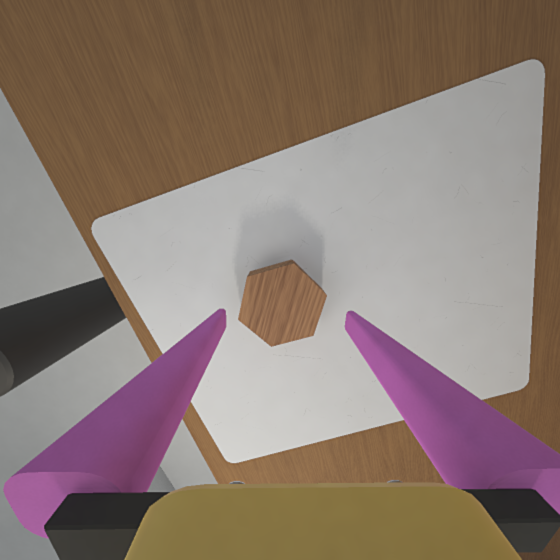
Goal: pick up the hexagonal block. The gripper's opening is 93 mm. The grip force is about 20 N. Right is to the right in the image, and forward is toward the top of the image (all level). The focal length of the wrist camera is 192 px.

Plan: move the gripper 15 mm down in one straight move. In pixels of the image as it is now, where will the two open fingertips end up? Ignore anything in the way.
[230, 309] and [339, 311]

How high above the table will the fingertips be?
40 mm

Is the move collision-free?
Yes.
